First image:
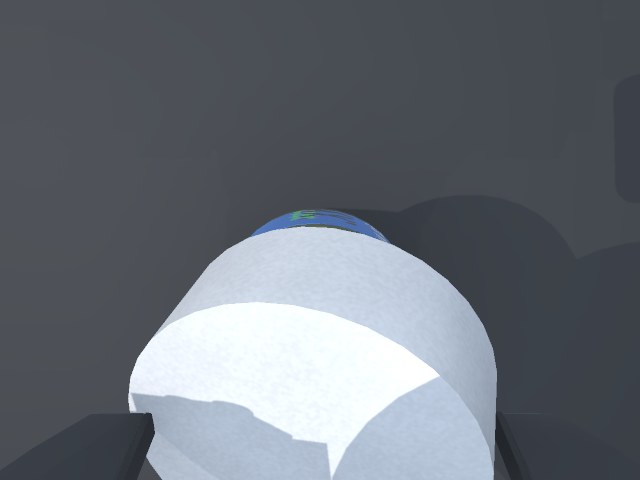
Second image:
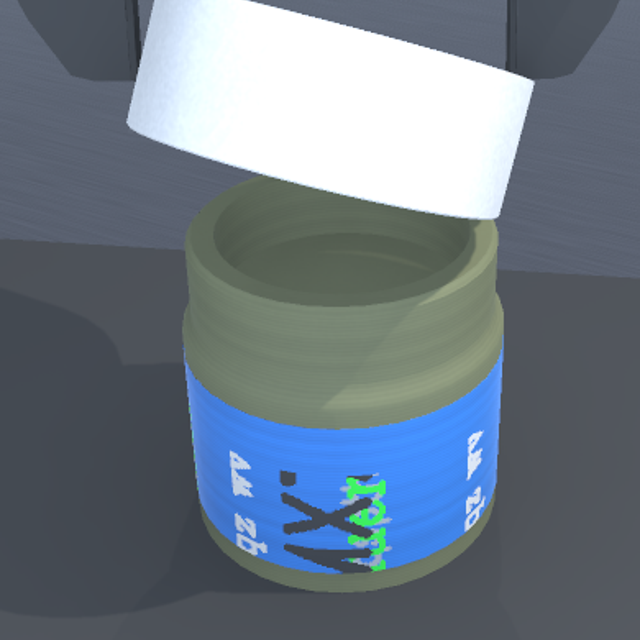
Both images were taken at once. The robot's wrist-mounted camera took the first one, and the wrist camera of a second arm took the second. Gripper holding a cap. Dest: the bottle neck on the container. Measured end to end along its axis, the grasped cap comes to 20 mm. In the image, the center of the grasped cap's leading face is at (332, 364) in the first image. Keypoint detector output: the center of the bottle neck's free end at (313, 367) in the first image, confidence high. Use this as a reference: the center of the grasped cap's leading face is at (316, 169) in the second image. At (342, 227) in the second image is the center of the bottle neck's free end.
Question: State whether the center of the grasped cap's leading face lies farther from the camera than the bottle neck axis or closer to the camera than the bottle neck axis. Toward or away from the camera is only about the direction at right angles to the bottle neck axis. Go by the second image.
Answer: Closer

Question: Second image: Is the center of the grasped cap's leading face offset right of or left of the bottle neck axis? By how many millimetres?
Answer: Left, 4 mm

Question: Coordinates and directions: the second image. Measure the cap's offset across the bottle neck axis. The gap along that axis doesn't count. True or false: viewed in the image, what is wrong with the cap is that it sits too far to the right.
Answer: False

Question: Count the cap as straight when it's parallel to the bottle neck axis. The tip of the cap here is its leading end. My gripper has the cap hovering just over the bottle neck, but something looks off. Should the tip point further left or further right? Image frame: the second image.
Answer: Further right.

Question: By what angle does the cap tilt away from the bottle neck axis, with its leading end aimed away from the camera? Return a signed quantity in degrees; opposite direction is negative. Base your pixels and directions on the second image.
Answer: -21

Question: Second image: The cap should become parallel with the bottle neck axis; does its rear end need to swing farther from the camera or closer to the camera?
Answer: Closer
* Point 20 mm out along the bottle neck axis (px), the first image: (311, 412)
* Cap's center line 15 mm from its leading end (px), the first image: (308, 431)
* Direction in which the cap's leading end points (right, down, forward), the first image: [0.26, -0.50, 0.83]
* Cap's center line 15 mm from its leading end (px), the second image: (341, 67)
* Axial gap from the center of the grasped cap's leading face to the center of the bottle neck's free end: 12 mm
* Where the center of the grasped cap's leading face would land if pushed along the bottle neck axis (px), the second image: (318, 243)
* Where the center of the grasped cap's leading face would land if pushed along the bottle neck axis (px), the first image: (332, 341)

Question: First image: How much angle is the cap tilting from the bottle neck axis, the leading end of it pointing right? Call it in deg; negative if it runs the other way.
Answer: 14
